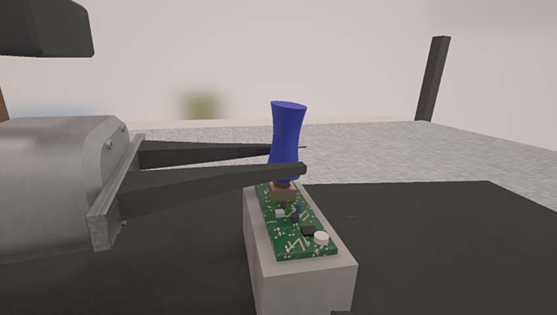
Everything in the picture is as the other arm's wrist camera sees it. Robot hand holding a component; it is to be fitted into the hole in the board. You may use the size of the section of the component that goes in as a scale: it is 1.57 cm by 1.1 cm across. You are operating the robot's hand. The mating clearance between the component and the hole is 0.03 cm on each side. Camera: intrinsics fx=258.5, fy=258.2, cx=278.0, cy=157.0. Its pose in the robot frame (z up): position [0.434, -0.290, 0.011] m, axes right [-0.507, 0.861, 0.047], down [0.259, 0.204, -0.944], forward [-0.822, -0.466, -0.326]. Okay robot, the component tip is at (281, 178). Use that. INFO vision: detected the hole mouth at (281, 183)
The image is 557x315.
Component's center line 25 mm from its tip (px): (284, 143)
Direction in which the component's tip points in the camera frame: [-0.07, 0.94, 0.32]
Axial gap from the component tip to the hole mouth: 2.6 mm
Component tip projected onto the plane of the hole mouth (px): (281, 182)

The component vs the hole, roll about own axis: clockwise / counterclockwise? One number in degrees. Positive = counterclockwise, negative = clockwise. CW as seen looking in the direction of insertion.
+7

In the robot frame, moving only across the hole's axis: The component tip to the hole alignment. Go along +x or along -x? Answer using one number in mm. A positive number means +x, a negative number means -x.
+1.5

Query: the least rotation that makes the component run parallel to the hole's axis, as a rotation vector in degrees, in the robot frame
[1, 1, 0]

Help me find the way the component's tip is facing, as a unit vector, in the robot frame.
[0.02, -0.02, -1.00]
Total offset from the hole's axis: 1.7 mm
